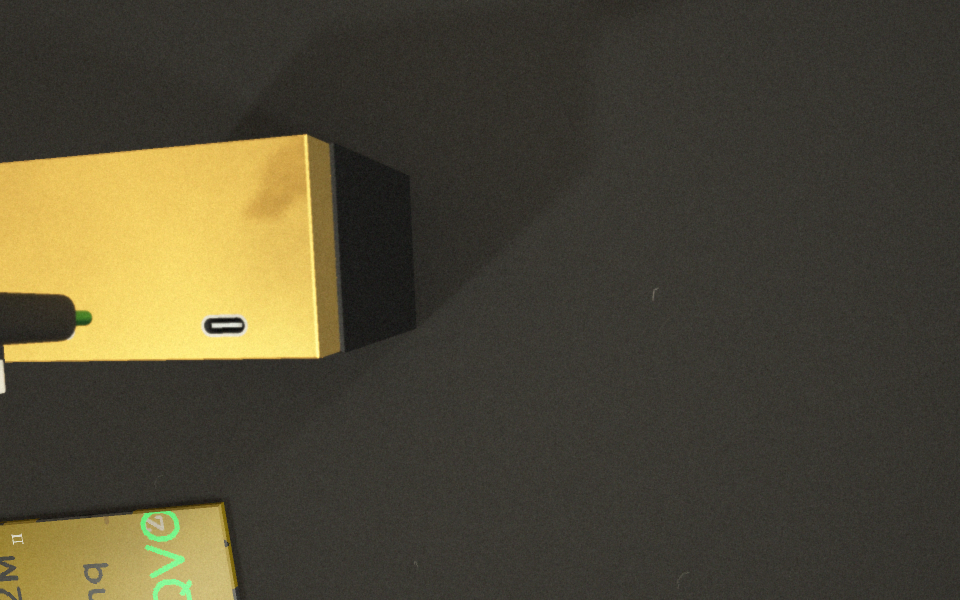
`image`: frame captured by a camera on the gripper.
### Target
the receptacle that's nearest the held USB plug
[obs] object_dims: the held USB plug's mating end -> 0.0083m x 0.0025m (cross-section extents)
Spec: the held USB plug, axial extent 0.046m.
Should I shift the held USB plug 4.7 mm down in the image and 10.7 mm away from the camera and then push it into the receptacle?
Not yet. That move goes the wrong way. Tilt the held USB plug's back end 3.6° down in the image and 6.5° away from the camera, pivoting on its tip. Shift the held USB plug 4.7 mm down in the image and 10.7 mm toward the camera. Then guide it straight in.

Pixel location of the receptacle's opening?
[224, 325]

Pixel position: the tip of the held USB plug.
[69, 318]

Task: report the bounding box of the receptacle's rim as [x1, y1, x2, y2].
[204, 317, 244, 333]

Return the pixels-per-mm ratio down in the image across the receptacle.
5.1

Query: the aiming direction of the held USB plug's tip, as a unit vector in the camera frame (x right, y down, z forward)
[0.10, 0.02, 0.99]

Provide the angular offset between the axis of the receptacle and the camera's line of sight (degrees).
34.5°

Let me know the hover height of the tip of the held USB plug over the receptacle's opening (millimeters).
24.4 mm

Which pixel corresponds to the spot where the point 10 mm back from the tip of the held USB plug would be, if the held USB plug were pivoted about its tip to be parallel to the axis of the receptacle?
[10, 325]

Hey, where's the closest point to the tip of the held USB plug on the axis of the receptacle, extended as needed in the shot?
[130, 340]

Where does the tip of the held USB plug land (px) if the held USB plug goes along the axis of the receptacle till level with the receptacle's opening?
[173, 308]
